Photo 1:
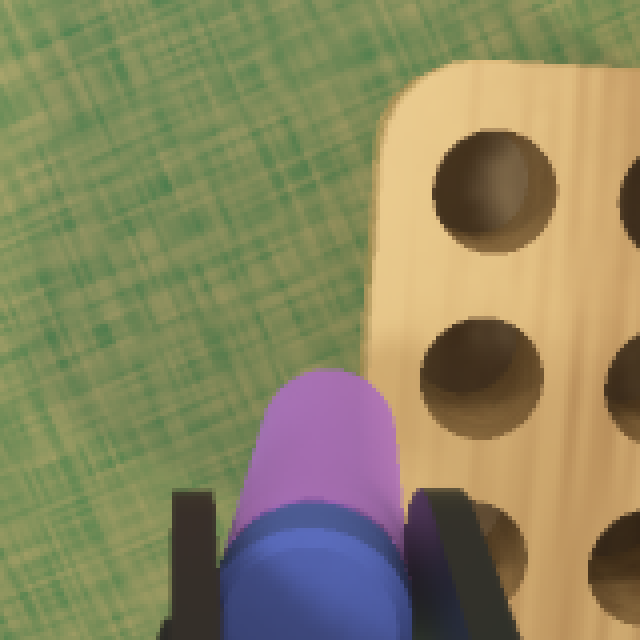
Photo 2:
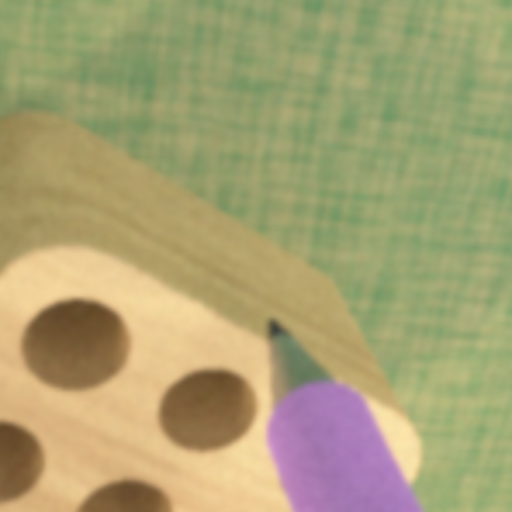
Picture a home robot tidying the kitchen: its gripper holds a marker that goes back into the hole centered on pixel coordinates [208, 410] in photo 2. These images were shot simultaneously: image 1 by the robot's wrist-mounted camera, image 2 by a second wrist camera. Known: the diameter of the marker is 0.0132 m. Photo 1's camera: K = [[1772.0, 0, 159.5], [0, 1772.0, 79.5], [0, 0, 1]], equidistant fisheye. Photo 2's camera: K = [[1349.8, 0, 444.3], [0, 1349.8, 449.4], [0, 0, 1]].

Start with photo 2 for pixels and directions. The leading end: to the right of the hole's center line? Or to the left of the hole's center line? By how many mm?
12.7 mm right
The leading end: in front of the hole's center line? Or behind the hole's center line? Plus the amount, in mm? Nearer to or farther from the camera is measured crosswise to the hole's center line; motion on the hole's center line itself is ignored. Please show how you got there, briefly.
Leading end at (272, 322), hole at (208, 410)
Gap along the axis ≈ 2.2 mm
Pushed straight in, it lands at (268, 314)
Its miss has a component of 69.0 px toward the viewer
Scale that way ≈ 6.02 px/mm
Offset = 69.0 / 6.02 = 11.5 mm
Answer: 11.5 mm in front
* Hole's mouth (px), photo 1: (481, 378)
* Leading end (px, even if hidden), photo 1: (333, 388)
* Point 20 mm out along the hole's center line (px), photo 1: (496, 408)
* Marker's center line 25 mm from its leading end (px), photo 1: (328, 431)
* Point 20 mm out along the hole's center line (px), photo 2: (236, 492)
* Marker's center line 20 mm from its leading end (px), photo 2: (305, 398)
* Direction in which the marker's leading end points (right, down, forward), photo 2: [-0.31, -0.55, 0.78]
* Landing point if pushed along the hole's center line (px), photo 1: (333, 385)
